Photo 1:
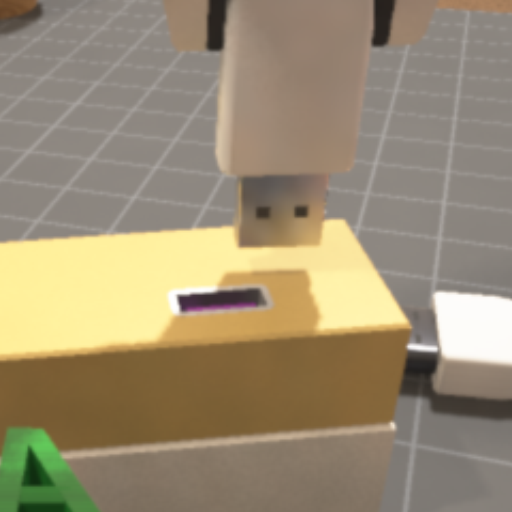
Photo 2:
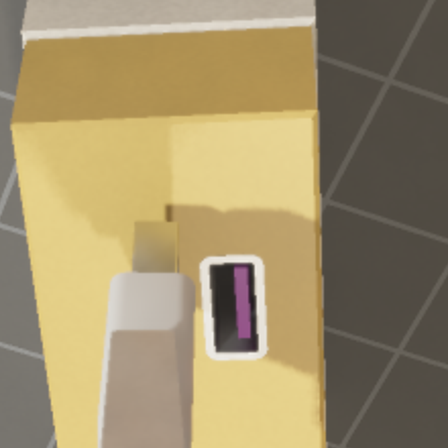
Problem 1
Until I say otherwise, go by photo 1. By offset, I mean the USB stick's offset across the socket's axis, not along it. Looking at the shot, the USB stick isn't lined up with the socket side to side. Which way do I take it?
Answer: Left
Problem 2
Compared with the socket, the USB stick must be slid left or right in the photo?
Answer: Left
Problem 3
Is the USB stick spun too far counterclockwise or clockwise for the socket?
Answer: Clockwise
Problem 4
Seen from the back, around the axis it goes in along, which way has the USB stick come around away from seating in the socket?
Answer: Clockwise
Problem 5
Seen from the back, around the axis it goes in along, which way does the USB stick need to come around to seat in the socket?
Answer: Counterclockwise
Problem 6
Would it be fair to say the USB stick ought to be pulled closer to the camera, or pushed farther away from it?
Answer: pulled
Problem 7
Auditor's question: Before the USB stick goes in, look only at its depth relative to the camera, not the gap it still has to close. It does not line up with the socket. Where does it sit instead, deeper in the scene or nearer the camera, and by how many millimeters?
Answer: Deeper in the scene, 9.5 mm
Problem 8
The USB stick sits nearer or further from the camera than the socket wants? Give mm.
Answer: Further, 9.5 mm.
